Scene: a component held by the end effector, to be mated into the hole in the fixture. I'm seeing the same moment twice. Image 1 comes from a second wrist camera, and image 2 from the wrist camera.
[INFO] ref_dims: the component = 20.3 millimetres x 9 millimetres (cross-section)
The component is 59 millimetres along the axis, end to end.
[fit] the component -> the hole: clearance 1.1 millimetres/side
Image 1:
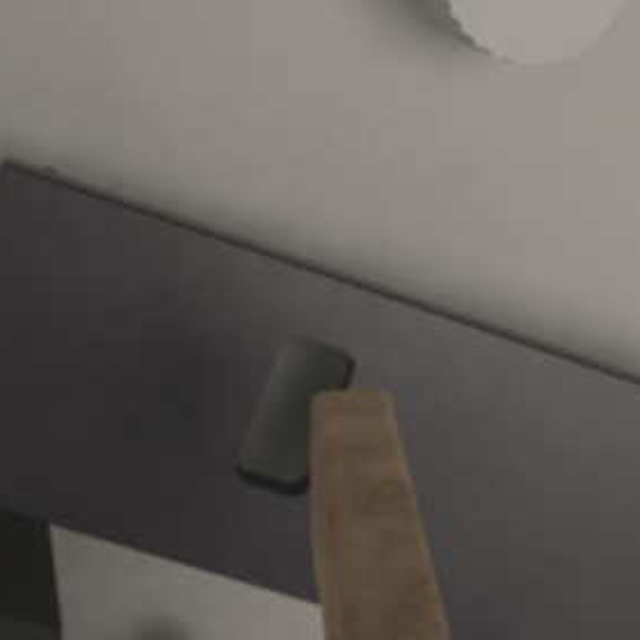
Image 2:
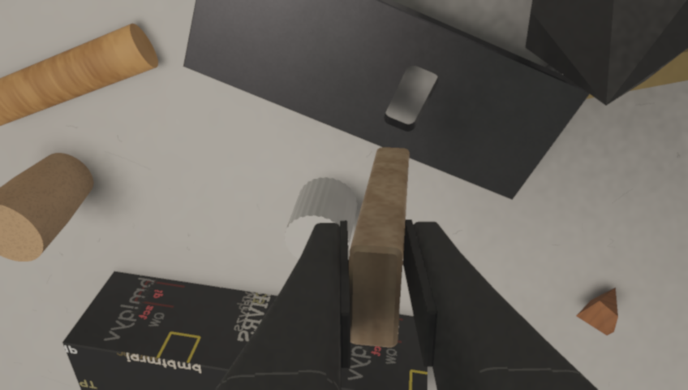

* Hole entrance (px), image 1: [295, 416]
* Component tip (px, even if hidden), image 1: [349, 464]
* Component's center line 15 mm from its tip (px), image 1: [364, 543]
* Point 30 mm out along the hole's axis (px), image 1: [313, 495]
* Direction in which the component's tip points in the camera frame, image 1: [-0.14, -0.33, 0.93]
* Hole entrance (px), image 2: [410, 99]
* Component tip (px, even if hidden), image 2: [391, 182]
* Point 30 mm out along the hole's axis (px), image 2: [406, 144]
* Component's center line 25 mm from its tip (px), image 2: [386, 218]
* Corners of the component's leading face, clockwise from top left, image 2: [379, 149], [406, 150], [403, 213], [377, 211]
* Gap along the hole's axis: 39.2 mm
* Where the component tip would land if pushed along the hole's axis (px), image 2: [399, 118]
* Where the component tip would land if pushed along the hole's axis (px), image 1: [318, 366]

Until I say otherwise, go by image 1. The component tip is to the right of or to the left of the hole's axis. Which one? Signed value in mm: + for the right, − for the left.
5.0

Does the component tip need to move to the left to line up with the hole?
Yes

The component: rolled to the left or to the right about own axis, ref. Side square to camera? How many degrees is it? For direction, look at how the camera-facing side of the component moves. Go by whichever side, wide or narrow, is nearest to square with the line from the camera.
9 deg right

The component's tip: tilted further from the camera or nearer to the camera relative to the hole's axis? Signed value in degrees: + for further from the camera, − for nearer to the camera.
-13

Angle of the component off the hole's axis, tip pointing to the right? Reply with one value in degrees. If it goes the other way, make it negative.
3

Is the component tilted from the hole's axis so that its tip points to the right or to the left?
Right

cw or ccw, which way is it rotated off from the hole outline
ccw

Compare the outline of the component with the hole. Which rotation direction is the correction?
Clockwise

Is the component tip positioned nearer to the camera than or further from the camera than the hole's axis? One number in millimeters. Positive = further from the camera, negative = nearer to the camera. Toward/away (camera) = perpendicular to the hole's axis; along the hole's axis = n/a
-6.1

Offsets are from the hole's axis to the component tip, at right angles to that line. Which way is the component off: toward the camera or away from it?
Toward the camera, 6.1 mm.

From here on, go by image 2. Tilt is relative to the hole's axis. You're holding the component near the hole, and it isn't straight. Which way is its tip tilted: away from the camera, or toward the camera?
away

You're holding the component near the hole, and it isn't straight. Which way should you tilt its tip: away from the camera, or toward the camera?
toward
